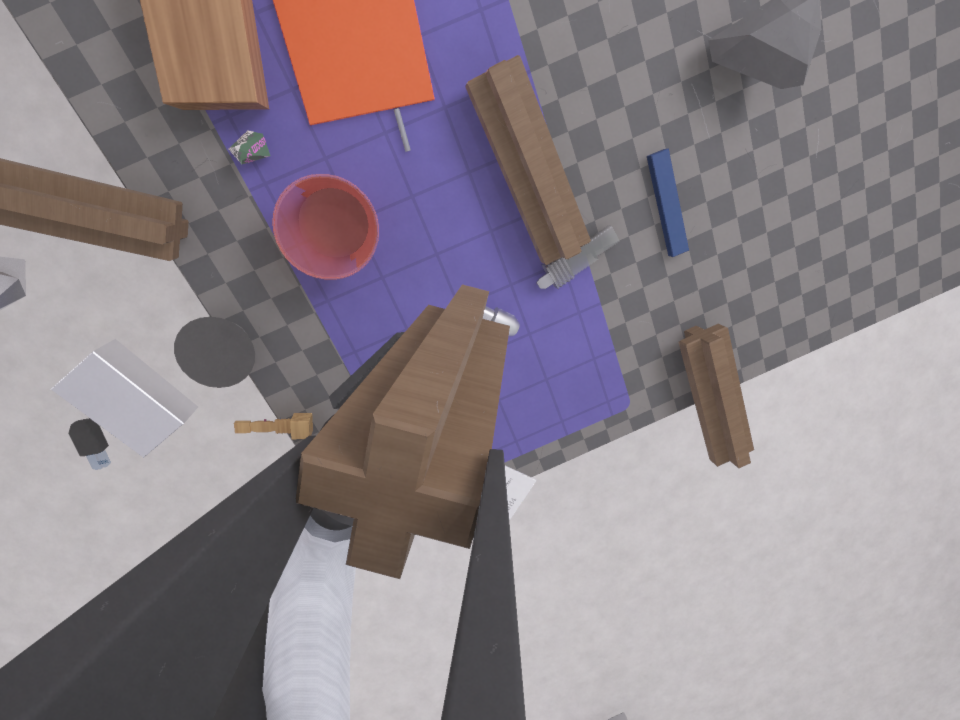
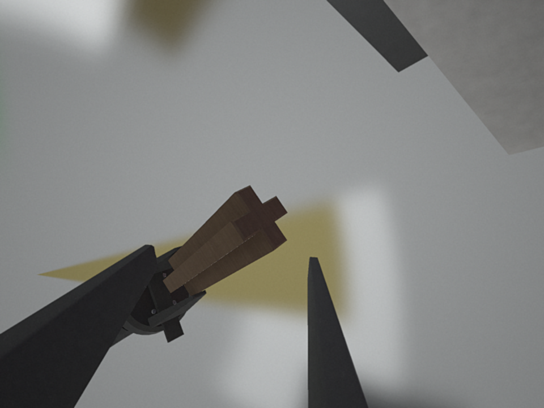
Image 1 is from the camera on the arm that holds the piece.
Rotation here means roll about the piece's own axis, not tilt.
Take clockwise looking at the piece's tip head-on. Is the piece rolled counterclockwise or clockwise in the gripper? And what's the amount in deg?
counterclockwise, 12 degrees
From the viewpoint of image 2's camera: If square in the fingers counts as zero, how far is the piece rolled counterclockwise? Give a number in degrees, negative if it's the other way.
+12
